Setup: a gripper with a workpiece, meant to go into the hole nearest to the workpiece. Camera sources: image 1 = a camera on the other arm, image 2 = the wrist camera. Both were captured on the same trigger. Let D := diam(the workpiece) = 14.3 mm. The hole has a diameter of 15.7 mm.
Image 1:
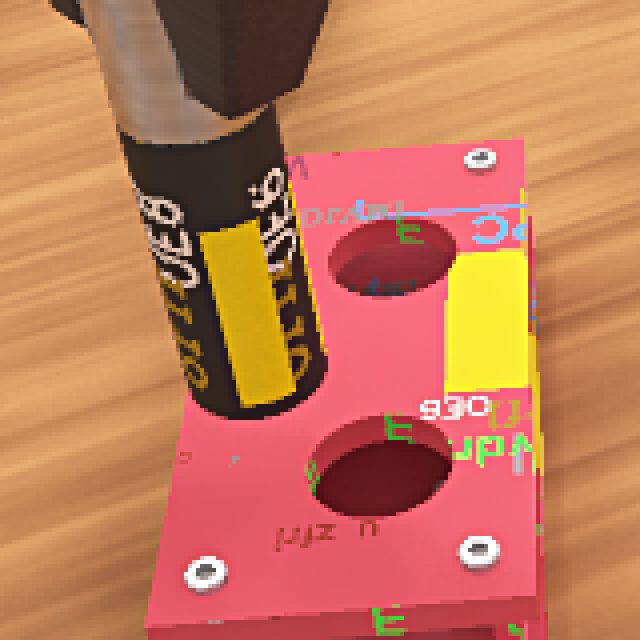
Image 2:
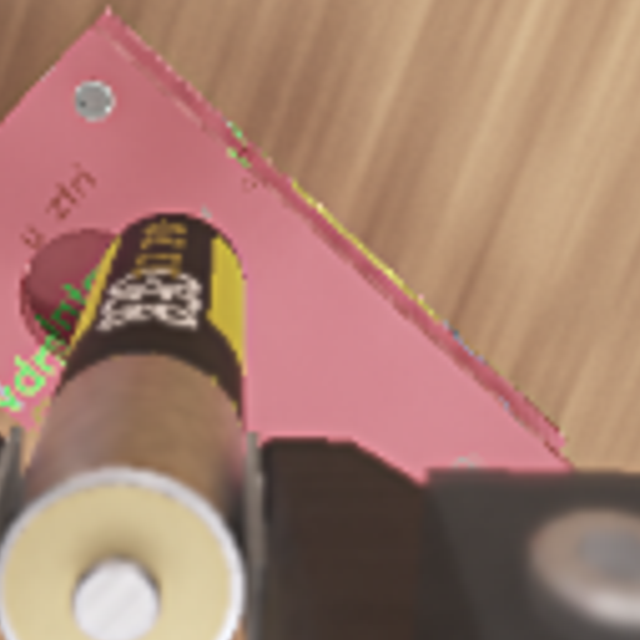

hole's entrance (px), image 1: (380, 464)
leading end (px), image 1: (259, 375)
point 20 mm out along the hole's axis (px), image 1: (351, 321)
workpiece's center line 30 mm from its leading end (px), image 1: (201, 135)
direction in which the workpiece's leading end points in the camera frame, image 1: [0.04, 0.76, 0.65]
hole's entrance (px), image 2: (90, 298)
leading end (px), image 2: (171, 281)
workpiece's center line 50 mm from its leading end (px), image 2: (117, 592)
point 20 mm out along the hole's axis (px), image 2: (64, 377)
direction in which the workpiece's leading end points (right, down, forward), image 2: [-0.04, -0.19, 0.98]
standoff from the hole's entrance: 11.5 mm
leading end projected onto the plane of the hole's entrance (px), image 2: (177, 244)
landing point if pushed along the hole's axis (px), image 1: (278, 455)
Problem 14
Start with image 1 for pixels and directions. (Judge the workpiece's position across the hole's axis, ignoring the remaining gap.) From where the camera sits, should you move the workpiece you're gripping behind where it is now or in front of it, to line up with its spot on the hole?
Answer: In front
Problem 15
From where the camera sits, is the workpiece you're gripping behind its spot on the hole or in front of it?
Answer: Behind
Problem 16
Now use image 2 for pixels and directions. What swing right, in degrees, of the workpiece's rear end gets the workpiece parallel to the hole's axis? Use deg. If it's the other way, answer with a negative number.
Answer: 0
